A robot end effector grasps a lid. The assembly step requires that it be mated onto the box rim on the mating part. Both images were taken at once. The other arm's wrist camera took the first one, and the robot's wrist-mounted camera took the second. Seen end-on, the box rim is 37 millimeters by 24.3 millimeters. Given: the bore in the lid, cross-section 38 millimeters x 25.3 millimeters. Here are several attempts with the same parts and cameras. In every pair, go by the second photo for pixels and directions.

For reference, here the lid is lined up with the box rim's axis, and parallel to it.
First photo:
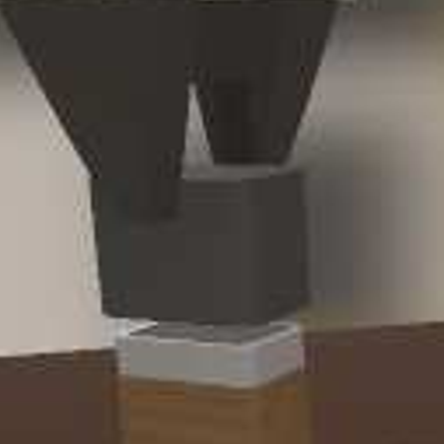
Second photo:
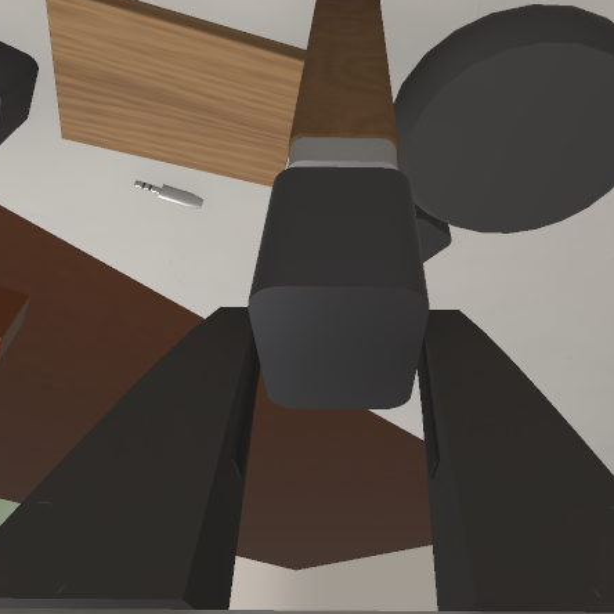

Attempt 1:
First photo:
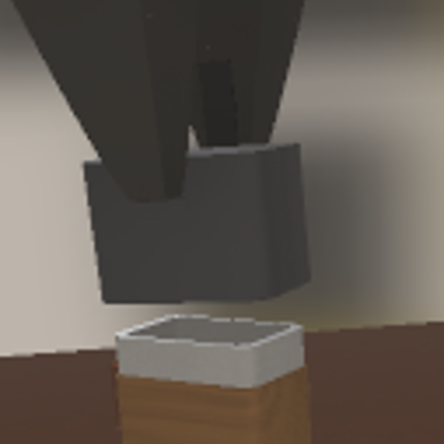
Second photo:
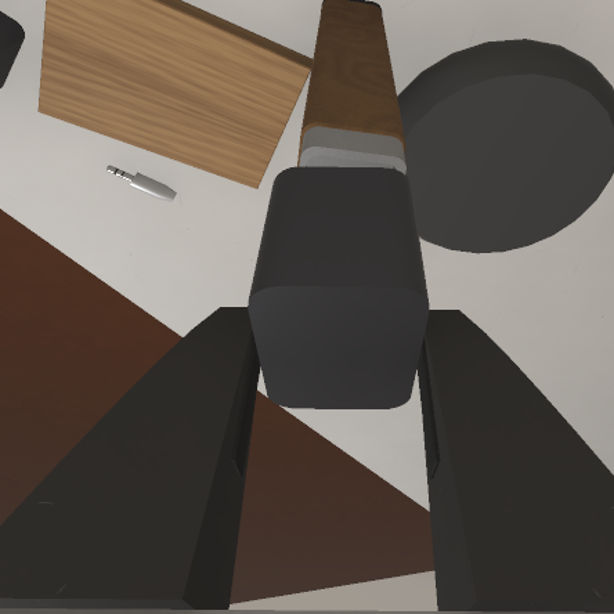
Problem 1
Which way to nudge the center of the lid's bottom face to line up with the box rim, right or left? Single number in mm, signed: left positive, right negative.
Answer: -0.3

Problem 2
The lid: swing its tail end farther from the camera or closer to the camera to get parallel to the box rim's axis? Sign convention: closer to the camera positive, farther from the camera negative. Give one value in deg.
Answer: +3

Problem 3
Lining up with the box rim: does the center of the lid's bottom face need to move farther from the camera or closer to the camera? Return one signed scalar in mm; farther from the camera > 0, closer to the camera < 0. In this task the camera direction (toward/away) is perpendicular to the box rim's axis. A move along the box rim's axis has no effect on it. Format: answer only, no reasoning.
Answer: +0.4

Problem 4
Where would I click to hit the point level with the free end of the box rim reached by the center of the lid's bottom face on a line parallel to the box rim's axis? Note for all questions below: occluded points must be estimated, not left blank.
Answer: (342, 212)

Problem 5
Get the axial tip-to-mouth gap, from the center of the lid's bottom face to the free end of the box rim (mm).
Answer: 8.6 mm

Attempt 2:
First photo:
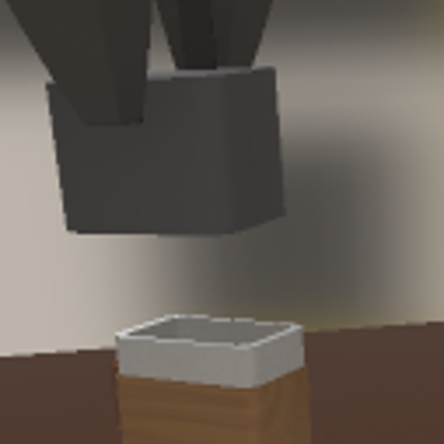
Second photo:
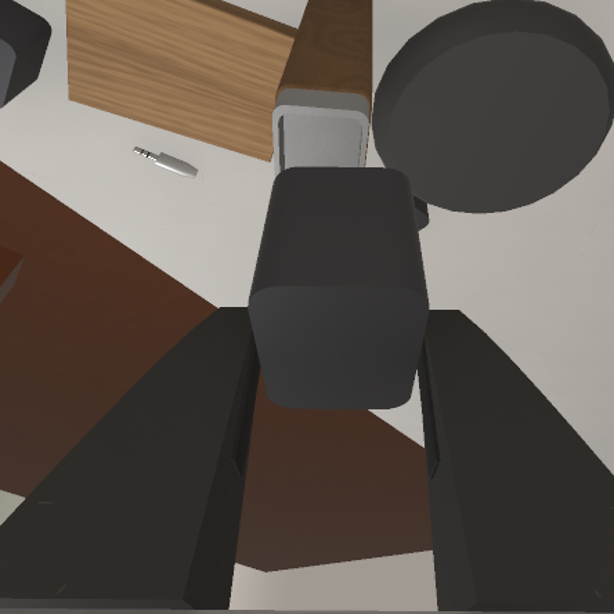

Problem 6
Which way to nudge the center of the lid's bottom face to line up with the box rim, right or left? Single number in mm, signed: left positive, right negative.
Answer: +7.7

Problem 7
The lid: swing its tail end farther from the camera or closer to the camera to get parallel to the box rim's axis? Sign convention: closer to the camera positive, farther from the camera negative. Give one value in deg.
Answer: 0

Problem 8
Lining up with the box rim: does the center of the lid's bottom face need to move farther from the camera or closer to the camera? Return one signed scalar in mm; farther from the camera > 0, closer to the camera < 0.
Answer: -0.3

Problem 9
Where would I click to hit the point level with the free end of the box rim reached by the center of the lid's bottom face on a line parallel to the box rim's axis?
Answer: (347, 171)

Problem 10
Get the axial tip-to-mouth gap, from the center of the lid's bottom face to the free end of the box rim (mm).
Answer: 24.5 mm

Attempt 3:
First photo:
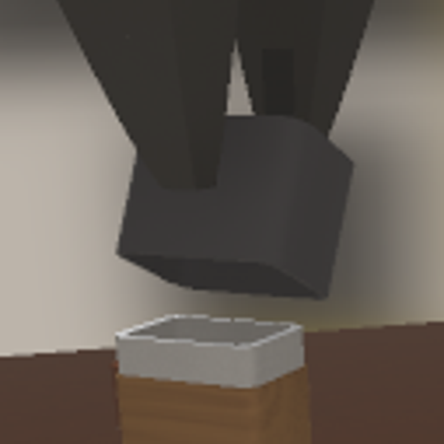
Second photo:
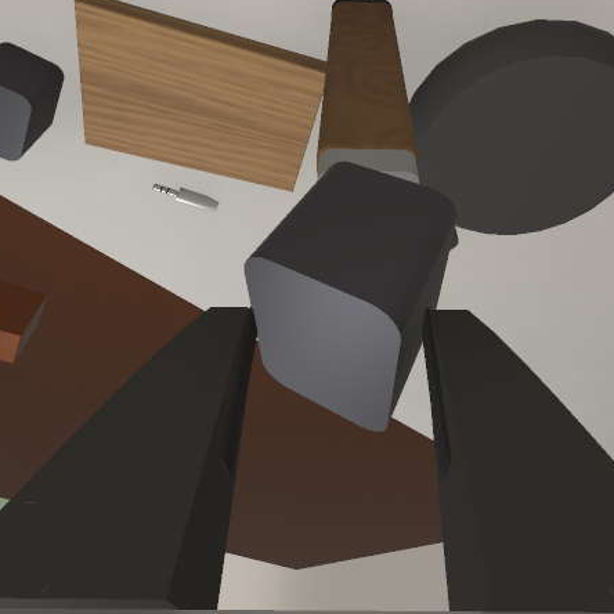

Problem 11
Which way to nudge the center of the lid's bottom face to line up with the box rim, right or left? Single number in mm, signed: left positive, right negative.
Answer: +4.2

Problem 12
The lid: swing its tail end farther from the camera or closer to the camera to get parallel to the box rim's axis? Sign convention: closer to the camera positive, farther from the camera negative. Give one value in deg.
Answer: -3

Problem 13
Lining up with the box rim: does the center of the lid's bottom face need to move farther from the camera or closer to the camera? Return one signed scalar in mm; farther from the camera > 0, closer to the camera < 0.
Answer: +6.8

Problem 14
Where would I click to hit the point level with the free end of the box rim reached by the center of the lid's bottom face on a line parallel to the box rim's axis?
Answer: (381, 206)

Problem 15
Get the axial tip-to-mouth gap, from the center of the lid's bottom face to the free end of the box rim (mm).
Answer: 13.0 mm

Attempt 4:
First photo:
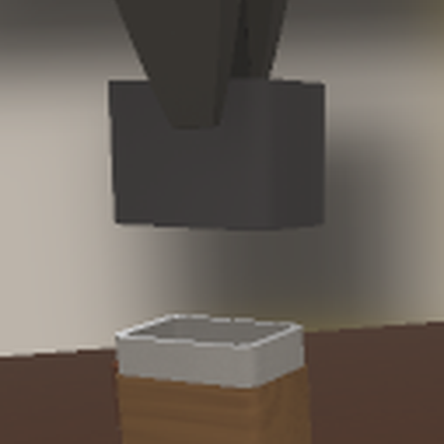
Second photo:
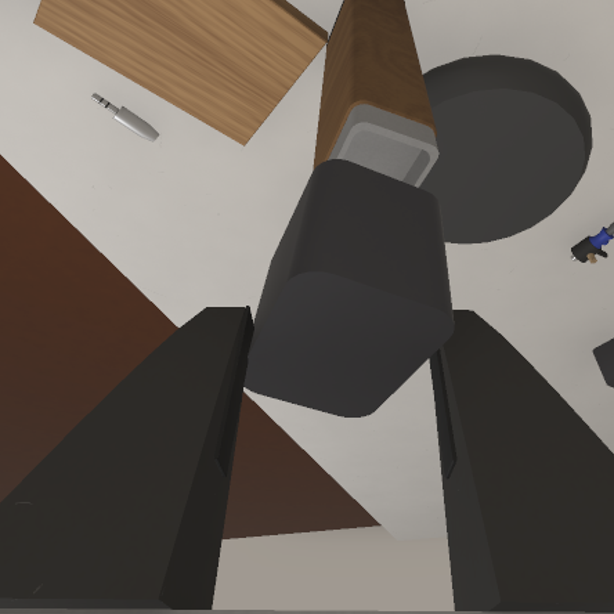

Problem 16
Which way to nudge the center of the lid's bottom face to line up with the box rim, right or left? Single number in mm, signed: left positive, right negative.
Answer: -5.7

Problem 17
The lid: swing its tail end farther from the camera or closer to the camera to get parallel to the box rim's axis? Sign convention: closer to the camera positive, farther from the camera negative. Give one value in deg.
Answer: -2

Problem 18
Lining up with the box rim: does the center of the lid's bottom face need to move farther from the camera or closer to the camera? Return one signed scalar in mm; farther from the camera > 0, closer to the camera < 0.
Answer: +3.0

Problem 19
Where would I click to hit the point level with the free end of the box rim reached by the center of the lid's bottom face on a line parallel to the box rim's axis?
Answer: (350, 178)

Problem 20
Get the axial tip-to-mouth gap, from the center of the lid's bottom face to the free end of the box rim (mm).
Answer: 22.3 mm
